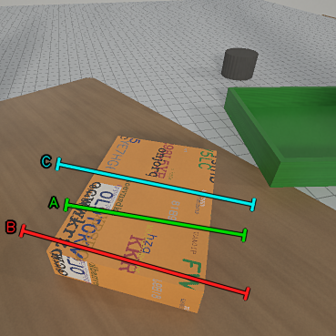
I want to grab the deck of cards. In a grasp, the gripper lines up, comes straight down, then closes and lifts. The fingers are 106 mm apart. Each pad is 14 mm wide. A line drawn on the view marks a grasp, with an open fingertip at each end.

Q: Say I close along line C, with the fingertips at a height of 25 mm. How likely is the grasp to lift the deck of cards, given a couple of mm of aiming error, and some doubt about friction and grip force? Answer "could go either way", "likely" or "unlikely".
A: unlikely
